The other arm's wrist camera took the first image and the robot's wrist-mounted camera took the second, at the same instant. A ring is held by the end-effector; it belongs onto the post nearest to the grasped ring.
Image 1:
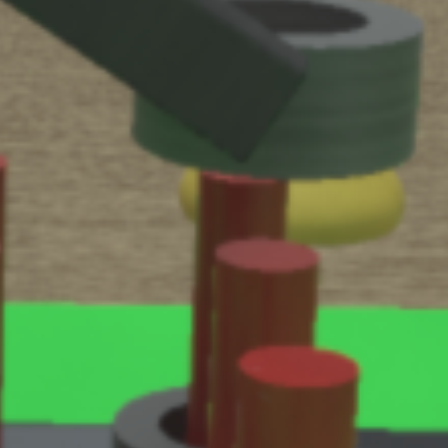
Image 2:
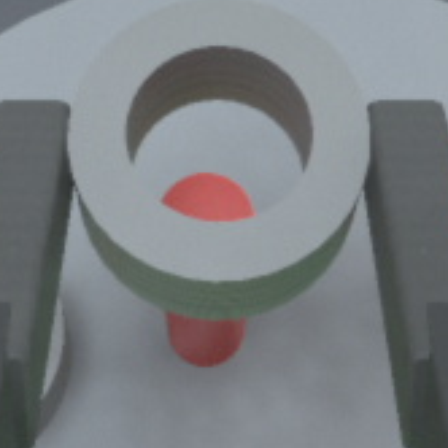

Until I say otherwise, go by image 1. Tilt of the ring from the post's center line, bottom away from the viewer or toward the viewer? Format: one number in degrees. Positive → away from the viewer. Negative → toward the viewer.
0

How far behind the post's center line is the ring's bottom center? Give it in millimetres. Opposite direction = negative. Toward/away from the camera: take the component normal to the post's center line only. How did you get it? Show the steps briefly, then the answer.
Image 1: bottom at (273, 141), post at (267, 254)
Image 2: bottom at (217, 180), post at (205, 219)
Let g be the gap along the axis, d the offset away from image 1's camera, and s the offset to the right in image 1
s ≈ -0.1 mm
In image 1 it looks 13.5 mm out along the axis: 0.95 g + 0.3 d = 13.5
In image 2 it looks 1.5 mm across the axis (right is positive): -1.0 d - 0.03 s = 1.5
Solving: g = 14.7 mm, d = -1.5 mm
Answer: -1.5
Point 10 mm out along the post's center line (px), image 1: (272, 175)
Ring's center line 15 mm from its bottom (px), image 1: (280, 19)
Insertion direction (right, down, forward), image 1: [-0.06, 0.98, 0.20]
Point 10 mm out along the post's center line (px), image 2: (205, 192)
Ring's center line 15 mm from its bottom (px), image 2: (219, 132)
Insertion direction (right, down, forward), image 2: [-0.01, 0.54, 0.84]
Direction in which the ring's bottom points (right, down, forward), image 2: [-0.01, 0.54, 0.84]
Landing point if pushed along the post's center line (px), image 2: (216, 219)
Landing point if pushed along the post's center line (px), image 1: (266, 258)
